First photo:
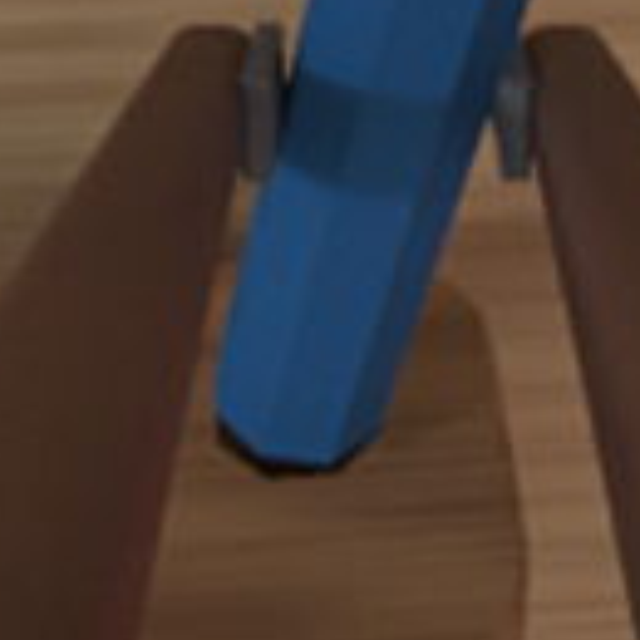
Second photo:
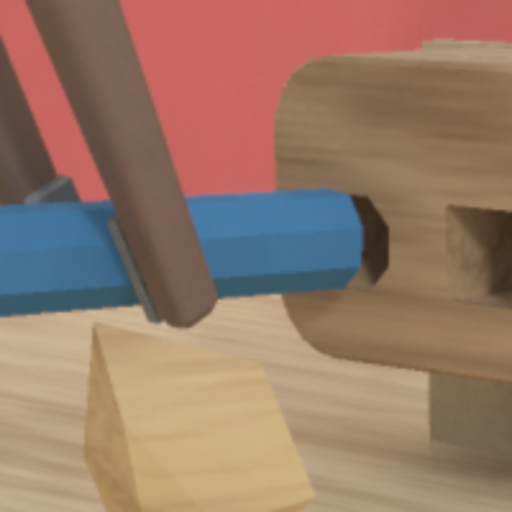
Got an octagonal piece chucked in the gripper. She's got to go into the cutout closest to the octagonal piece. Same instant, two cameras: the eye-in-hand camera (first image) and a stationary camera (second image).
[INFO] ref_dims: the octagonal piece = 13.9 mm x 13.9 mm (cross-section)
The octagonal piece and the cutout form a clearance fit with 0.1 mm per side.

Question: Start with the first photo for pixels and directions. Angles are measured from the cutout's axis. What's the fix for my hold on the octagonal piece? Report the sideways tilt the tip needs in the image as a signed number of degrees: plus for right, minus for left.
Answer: 13°
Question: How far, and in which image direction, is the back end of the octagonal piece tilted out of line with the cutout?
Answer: 13° to the right
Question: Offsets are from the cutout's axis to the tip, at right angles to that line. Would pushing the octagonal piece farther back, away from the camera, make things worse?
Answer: No
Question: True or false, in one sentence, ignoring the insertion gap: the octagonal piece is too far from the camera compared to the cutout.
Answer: False, it is not too far from the camera.
